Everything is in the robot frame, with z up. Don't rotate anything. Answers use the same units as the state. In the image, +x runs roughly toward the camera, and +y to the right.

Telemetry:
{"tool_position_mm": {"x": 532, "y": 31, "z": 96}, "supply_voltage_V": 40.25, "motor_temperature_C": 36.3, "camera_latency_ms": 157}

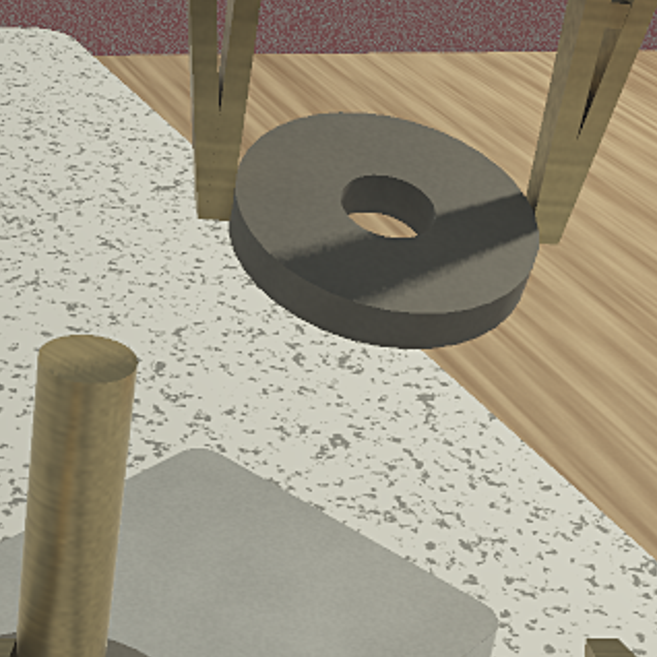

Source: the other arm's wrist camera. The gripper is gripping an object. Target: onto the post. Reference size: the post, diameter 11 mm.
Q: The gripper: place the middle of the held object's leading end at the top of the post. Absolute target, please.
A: {"x": 555, "y": -4, "z": 89}
